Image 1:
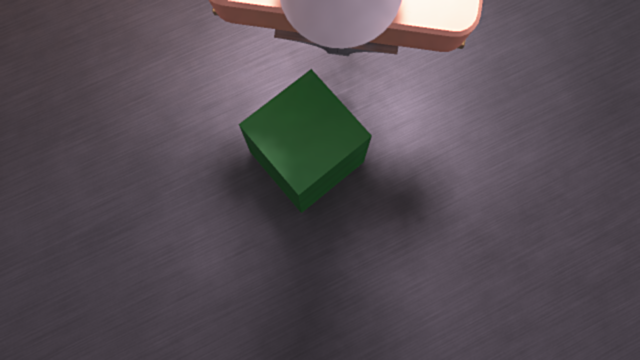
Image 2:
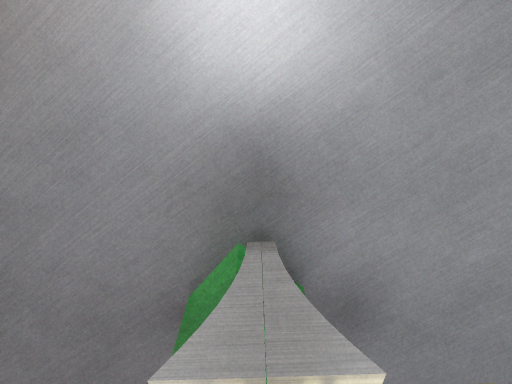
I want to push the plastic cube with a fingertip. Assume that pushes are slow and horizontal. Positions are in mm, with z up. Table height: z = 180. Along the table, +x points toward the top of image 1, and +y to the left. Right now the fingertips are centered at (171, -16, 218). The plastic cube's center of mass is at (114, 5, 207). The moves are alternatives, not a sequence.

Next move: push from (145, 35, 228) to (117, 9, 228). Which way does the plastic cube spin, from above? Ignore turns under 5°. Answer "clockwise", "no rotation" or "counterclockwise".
no rotation

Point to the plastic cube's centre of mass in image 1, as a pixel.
(306, 144)

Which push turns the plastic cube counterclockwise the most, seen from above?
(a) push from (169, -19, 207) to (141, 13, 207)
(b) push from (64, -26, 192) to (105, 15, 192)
(a)

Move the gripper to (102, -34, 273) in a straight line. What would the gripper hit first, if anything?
Nothing
